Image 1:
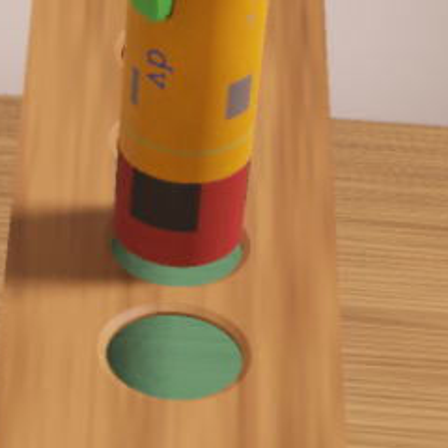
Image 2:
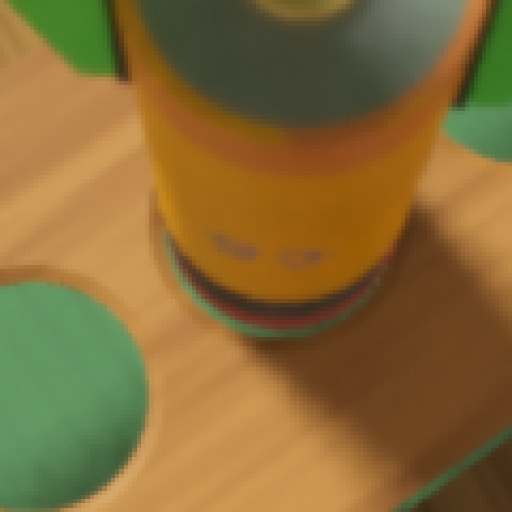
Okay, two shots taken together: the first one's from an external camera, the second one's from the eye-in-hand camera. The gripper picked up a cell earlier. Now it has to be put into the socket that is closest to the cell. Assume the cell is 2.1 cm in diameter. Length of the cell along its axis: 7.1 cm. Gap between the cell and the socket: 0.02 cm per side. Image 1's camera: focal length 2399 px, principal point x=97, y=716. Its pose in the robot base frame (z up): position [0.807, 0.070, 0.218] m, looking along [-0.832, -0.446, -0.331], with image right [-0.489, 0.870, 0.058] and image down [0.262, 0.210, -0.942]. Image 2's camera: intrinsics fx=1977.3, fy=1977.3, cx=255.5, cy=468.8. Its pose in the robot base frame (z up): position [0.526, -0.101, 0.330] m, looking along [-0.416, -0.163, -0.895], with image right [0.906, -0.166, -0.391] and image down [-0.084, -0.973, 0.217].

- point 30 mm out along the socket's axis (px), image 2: x=285, y=143
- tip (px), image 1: x=177, y=229
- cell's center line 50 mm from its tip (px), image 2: x=293, y=59
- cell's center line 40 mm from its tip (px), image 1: x=196, y=10
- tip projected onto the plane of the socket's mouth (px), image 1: x=176, y=242
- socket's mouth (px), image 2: x=279, y=220
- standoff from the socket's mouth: 2.7 mm
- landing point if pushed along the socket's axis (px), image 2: x=281, y=220
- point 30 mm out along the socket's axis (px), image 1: x=190, y=83
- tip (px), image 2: x=281, y=214
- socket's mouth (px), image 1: x=176, y=242
